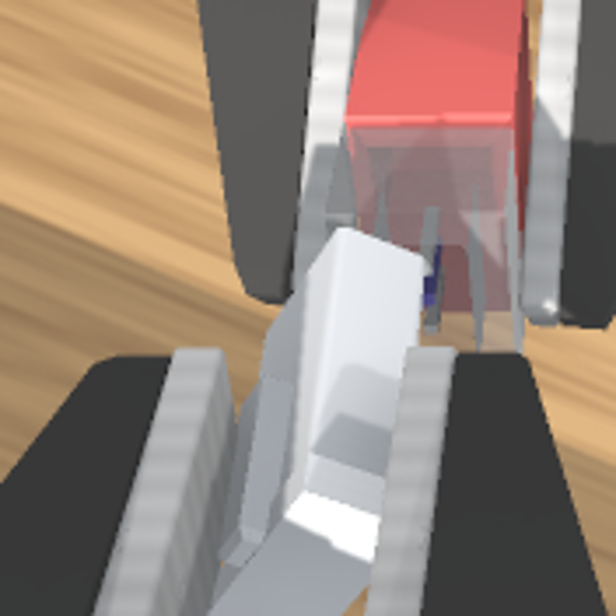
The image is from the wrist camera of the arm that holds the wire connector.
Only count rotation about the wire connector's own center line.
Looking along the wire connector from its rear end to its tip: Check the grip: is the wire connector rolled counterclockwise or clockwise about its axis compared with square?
clockwise
